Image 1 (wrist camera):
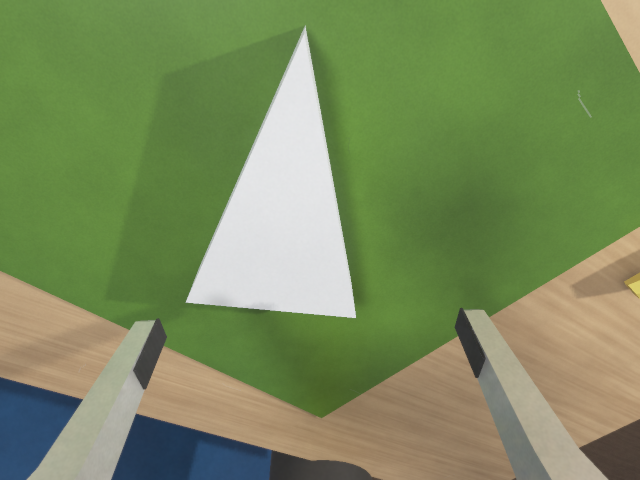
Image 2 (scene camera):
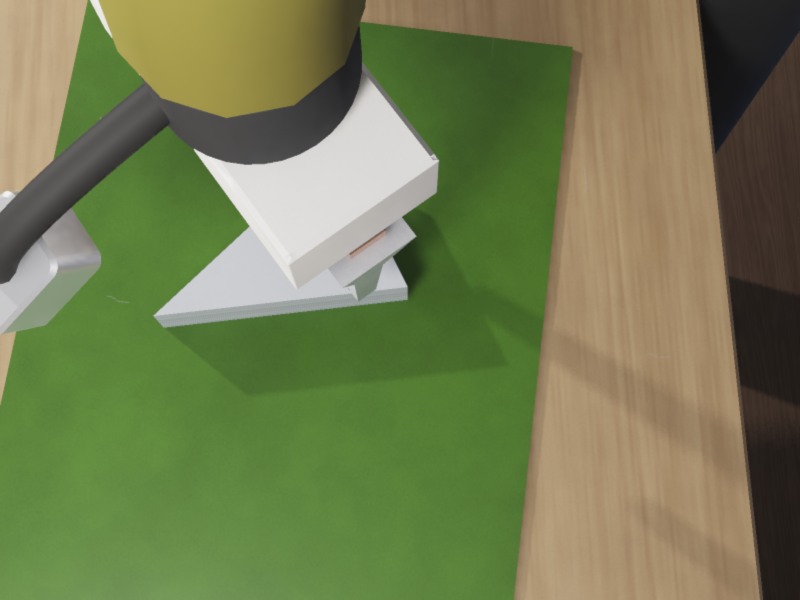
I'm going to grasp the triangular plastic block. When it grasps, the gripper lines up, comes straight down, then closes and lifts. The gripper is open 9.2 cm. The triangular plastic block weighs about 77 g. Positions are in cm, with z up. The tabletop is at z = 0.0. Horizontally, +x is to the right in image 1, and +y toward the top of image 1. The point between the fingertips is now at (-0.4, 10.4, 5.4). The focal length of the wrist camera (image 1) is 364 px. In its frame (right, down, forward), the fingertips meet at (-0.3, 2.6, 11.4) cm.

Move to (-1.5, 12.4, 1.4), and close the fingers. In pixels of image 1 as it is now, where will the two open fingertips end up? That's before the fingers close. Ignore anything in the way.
(154, 207) and (403, 198)

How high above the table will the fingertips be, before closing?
1.4 cm

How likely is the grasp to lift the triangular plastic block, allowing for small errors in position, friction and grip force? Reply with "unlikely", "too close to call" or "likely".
likely

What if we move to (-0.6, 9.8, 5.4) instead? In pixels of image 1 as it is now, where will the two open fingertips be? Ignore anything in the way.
(164, 340) and (448, 331)

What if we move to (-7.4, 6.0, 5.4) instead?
(8, 408) and (249, 400)

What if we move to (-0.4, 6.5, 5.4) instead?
(189, 397) and (434, 389)

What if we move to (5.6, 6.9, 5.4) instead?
(351, 388) and (597, 380)

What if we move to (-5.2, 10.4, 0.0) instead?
(92, 232) and (305, 225)

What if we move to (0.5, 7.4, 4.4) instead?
(216, 360) and (455, 352)

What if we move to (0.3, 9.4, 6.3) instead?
(185, 371) and (483, 361)
